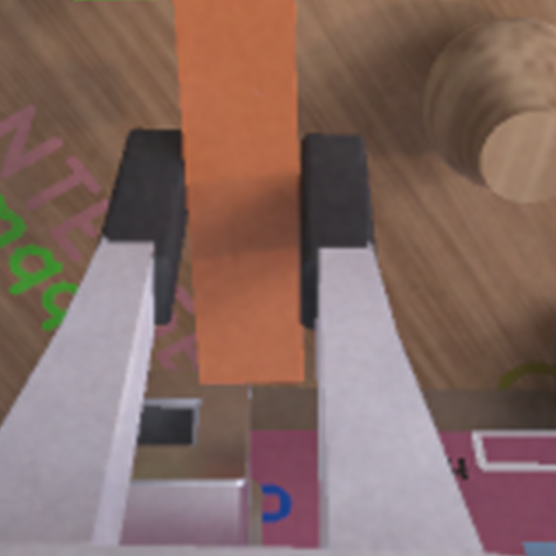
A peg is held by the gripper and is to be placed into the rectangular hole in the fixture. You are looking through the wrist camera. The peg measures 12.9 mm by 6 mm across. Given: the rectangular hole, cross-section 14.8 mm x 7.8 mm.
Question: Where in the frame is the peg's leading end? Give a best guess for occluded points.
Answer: (252, 372)

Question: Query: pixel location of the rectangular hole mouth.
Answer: (135, 421)

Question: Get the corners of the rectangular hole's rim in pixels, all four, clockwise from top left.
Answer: (82, 401), (194, 402), (191, 442), (73, 441)

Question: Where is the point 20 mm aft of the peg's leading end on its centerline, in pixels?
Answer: (246, 231)

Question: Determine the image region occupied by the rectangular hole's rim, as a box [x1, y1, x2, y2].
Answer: [73, 401, 194, 442]

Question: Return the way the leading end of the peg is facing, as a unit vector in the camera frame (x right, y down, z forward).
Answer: [0.02, 0.91, 0.42]

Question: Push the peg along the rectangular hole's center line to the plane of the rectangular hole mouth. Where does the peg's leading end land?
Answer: (252, 418)

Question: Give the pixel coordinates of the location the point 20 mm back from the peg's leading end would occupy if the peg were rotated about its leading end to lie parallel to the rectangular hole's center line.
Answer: (254, 239)

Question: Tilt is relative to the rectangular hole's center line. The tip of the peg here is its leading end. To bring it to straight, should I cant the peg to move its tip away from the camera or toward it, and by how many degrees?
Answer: Tip away from the camera, 6°

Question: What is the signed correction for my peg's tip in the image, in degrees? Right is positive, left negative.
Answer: -3°
